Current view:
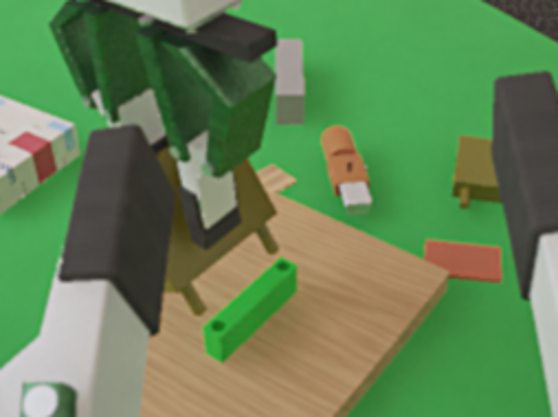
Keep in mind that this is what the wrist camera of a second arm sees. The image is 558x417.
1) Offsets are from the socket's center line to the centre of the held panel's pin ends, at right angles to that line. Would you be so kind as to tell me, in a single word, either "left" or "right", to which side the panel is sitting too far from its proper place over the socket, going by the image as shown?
left
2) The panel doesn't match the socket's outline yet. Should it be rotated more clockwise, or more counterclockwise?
It should be rotated more counterclockwise.
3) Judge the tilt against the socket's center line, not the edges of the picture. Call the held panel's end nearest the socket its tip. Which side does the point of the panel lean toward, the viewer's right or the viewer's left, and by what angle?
The viewer's right, 25°
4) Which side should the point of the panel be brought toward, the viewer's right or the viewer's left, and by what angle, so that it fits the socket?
The viewer's left, 25°
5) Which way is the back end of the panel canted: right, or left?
It's canted left.
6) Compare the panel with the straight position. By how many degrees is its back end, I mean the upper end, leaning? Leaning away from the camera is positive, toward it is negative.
+24°
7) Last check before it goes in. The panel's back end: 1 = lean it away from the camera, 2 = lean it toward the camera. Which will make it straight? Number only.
2
